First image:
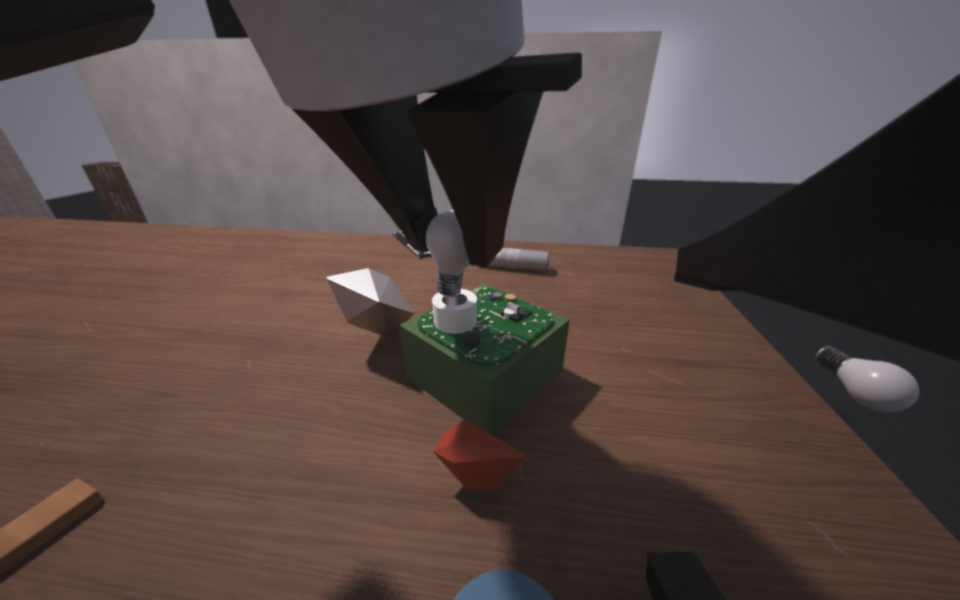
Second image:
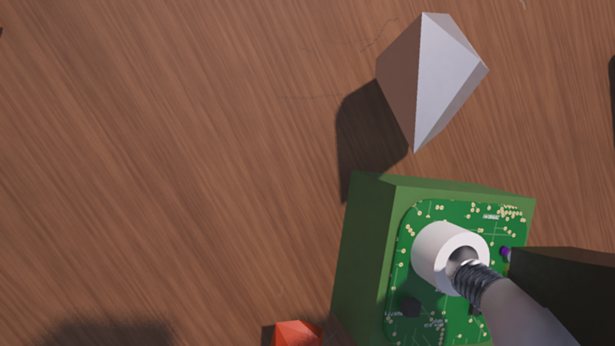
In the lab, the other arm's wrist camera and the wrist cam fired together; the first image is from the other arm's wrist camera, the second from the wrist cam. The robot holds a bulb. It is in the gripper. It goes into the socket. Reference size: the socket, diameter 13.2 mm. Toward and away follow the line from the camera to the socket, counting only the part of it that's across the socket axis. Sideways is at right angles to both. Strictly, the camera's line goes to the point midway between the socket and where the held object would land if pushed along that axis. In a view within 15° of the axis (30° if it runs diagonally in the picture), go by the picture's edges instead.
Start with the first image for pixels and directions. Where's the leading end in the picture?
[448, 290]
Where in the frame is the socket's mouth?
[454, 299]
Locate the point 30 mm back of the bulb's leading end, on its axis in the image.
[455, 231]
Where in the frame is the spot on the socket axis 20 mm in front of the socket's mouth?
[452, 261]
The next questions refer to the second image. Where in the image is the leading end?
[466, 274]
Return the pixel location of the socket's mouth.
[462, 264]
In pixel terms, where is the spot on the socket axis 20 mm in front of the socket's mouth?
[513, 292]
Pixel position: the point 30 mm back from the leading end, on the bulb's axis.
[558, 342]
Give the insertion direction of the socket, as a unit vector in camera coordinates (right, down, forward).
[-0.33, -0.17, 0.93]
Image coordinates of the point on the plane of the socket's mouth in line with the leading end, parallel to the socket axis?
[451, 266]
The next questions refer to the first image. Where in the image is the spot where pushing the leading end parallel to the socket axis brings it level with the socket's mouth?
[449, 302]
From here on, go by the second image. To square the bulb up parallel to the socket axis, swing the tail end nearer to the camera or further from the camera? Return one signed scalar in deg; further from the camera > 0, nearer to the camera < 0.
-6.4
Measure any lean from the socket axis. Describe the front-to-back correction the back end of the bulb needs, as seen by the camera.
Leaning toward the camera
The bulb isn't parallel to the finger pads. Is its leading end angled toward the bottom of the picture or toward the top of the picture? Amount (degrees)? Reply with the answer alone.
Up, 8.3°
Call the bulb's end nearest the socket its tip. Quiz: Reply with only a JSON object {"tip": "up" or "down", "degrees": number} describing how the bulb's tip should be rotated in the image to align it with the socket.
{"tip": "down", "degrees": 5.8}
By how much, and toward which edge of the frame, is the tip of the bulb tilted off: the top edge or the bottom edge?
5.8° toward the top edge
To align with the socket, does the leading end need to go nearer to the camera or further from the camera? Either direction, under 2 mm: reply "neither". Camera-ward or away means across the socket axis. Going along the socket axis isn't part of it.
Further
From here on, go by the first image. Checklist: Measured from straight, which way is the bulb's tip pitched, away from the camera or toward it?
The tip is pitched 3.4° away from the camera.
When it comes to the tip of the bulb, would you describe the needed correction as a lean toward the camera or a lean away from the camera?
Toward
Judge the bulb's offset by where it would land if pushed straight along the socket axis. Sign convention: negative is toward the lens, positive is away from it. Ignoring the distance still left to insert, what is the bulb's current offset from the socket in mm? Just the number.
-3.2
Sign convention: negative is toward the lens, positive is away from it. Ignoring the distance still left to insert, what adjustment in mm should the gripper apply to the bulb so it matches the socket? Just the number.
3.2
